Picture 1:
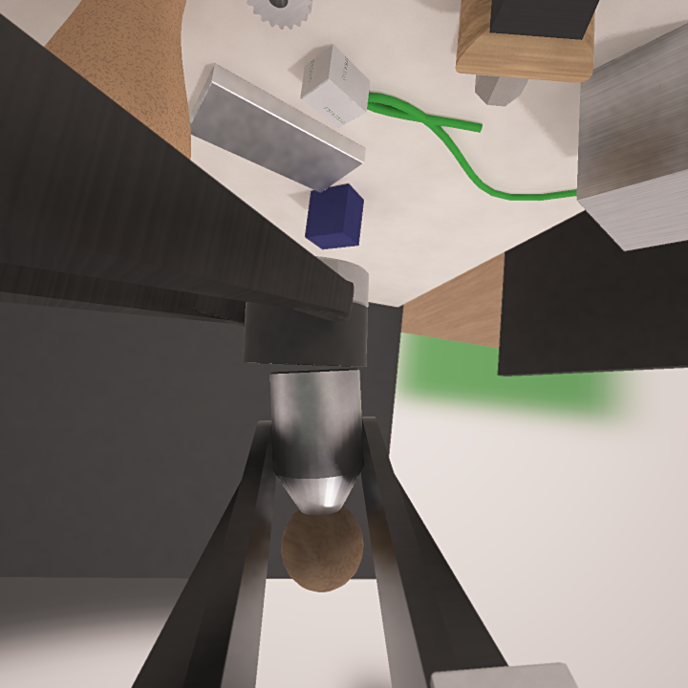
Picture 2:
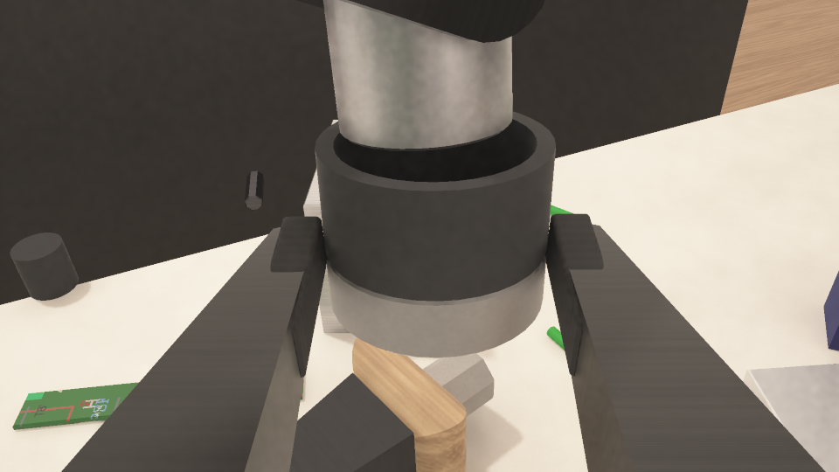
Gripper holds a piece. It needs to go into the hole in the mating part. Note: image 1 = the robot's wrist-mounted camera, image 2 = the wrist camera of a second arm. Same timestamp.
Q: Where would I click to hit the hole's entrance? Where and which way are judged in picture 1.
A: [305, 364]
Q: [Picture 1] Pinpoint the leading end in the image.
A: [315, 370]
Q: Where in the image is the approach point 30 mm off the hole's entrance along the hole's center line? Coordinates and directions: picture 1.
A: [301, 472]
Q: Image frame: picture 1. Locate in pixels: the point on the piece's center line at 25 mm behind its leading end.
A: [318, 459]
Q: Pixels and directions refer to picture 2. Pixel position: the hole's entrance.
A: [434, 139]
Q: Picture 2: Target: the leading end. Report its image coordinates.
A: [425, 124]
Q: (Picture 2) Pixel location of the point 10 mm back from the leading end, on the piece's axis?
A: [421, 55]
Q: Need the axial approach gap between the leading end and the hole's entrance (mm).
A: 1.4
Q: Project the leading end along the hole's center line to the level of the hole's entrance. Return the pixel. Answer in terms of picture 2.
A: [425, 133]
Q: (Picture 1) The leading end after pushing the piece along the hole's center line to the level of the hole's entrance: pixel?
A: [315, 365]
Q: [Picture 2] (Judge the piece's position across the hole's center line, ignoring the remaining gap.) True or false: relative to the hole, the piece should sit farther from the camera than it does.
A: False
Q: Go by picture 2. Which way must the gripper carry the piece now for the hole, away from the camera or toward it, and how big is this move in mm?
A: Toward the camera, 2.5 mm.
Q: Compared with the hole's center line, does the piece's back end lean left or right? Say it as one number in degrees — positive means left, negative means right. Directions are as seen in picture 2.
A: 3
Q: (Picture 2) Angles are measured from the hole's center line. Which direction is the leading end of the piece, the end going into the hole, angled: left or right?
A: right
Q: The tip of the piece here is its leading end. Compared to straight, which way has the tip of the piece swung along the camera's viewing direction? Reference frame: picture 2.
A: Toward the camera
